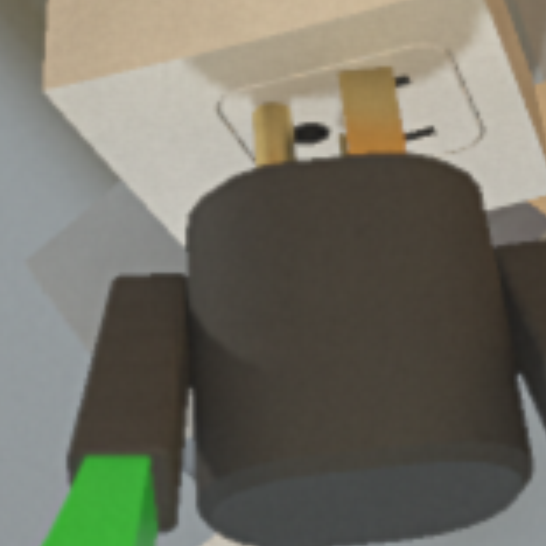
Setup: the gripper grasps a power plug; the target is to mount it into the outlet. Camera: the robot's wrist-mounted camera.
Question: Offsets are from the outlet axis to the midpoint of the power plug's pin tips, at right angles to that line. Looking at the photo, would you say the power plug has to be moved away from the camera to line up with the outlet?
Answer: Yes
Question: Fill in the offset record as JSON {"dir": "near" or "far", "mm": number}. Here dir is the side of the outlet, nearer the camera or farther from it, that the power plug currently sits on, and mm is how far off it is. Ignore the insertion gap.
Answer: {"dir": "near", "mm": 5.5}
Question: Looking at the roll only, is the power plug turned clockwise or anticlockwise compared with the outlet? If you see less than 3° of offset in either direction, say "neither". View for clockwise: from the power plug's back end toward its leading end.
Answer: Clockwise
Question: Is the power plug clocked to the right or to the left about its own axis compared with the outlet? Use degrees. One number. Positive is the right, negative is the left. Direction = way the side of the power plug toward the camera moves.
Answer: 17.1
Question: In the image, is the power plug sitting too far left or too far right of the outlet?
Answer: Left
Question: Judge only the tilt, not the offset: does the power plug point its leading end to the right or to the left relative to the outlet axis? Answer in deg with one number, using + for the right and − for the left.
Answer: -0.9
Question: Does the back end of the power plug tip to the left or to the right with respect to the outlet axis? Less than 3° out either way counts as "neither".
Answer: neither
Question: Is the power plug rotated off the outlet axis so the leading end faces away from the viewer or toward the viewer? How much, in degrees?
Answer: 2.9° away
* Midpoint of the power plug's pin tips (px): (321, 106)
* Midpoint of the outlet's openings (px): (354, 122)
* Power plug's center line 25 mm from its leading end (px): (342, 290)
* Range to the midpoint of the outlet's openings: 16.5 cm
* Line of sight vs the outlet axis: 58.1°
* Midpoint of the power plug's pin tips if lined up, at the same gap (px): (355, 126)
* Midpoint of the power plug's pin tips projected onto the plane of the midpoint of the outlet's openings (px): (320, 102)
